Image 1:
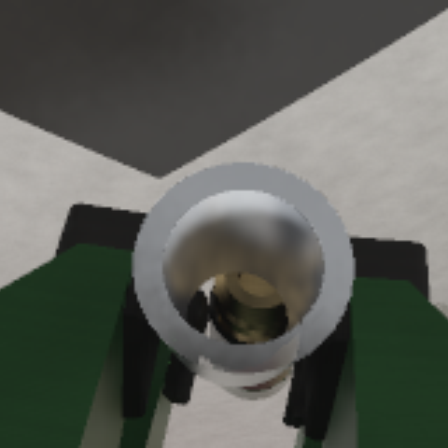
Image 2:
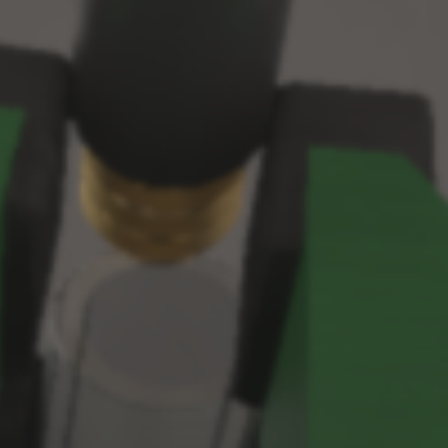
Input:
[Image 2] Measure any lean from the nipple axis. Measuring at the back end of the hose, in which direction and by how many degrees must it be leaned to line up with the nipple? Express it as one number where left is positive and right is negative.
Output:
-2°

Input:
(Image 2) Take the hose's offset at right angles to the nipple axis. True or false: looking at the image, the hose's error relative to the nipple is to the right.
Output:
True

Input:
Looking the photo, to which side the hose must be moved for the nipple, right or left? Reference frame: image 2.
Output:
Left

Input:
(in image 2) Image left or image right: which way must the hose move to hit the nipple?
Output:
Image left

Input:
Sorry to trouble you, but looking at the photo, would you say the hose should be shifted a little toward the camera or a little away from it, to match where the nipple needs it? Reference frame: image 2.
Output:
away

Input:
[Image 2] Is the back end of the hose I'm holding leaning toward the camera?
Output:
Yes.
